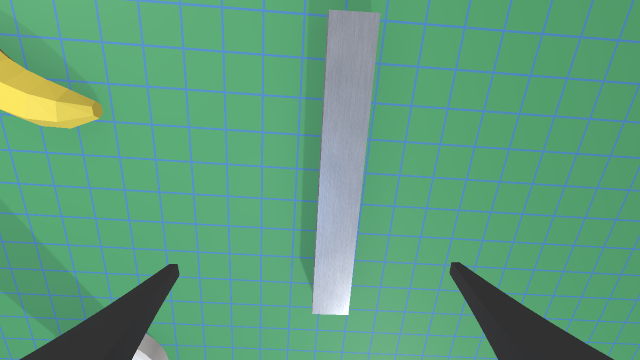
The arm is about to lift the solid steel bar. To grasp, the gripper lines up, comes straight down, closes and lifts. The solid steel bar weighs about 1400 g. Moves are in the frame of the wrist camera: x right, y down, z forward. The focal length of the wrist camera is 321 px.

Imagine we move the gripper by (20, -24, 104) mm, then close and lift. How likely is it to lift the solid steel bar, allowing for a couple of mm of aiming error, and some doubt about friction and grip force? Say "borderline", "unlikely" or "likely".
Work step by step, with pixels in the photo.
Open fingertips: (275, 191) and (417, 190)
Their height above the table: 34 mm
Way in: clear.
Between the pads: nothing. They close 7 mm short of it.
Answer: unlikely

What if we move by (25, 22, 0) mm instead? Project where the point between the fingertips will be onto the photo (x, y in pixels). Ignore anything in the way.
(386, 329)

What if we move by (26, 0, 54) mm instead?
(366, 239)
